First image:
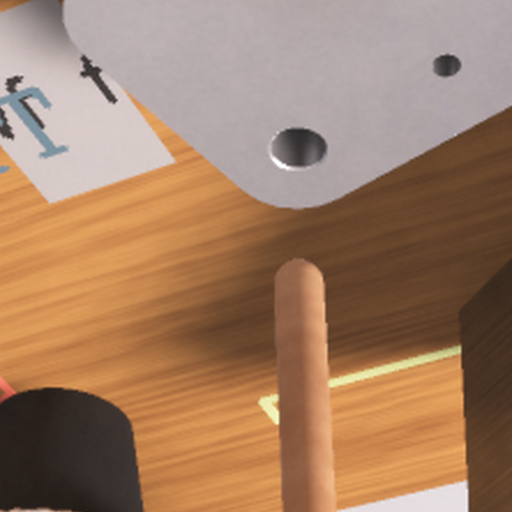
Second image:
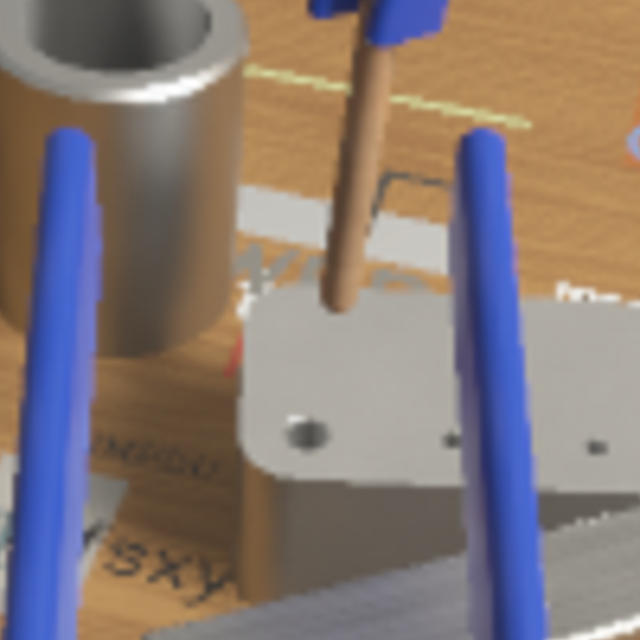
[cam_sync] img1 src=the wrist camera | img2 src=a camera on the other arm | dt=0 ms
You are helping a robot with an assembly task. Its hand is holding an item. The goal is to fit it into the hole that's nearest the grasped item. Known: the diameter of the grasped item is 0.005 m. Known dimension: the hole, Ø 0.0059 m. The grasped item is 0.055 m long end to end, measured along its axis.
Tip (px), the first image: (297, 265)
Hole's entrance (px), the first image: (298, 149)
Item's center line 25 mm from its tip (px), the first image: (307, 474)
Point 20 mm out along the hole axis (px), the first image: (297, 297)
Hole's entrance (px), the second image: (306, 433)
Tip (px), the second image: (336, 308)
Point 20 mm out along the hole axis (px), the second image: (317, 316)
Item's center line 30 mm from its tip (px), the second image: (364, 116)
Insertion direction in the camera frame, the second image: [-0.06, 0.81, 0.58]
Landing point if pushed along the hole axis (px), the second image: (325, 419)
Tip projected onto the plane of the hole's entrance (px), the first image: (298, 123)

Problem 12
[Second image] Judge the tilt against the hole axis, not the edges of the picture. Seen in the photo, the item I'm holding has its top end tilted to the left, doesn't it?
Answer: No

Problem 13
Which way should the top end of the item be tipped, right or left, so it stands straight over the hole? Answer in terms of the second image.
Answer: It should be tipped left.

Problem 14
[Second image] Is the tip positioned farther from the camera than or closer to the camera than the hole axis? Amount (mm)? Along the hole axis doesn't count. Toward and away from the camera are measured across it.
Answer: Farther, 3.1 mm

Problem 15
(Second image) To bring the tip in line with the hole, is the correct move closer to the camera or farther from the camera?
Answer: Closer

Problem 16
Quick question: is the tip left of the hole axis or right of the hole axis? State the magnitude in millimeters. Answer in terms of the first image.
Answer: Right, 0.1 mm

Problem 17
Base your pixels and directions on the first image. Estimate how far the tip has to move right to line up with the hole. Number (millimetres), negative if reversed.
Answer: -0.1

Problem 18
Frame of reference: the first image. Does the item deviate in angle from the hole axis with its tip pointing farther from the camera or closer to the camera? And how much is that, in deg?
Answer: Farther, 0.4°
